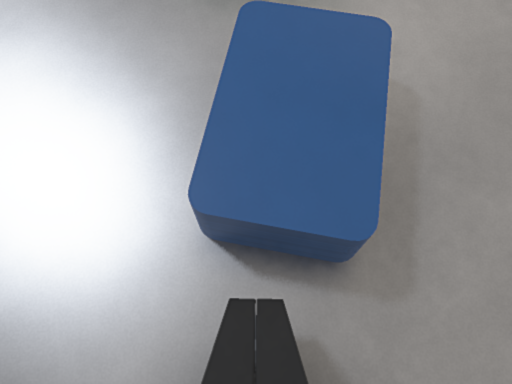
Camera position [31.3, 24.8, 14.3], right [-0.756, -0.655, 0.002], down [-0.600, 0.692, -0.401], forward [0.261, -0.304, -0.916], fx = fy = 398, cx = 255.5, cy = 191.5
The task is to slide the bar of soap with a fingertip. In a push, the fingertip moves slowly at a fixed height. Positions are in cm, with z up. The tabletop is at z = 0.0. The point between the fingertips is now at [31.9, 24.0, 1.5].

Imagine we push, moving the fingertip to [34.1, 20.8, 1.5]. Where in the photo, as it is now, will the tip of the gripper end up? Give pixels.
[267, 211]

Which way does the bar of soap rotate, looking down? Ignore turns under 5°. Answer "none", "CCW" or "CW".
none

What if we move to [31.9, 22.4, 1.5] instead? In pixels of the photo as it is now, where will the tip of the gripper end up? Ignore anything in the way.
[288, 290]

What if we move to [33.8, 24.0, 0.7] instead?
[212, 292]

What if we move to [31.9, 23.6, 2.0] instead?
[264, 318]
